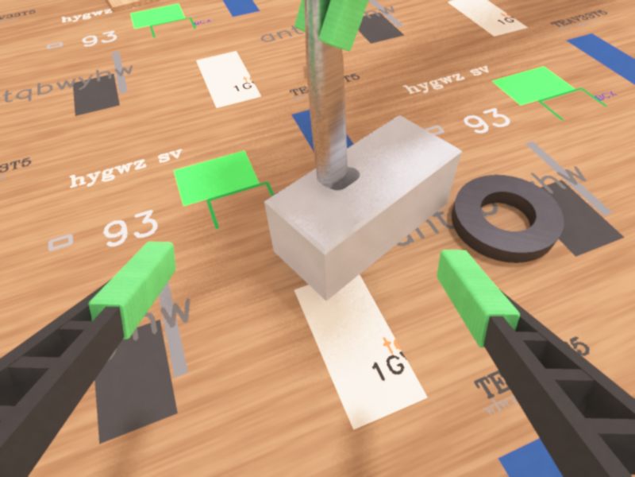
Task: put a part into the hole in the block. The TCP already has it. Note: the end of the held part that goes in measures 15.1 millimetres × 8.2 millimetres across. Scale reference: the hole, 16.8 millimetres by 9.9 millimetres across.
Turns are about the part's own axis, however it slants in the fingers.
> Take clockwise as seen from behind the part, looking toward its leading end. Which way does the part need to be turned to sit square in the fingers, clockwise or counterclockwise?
clockwise
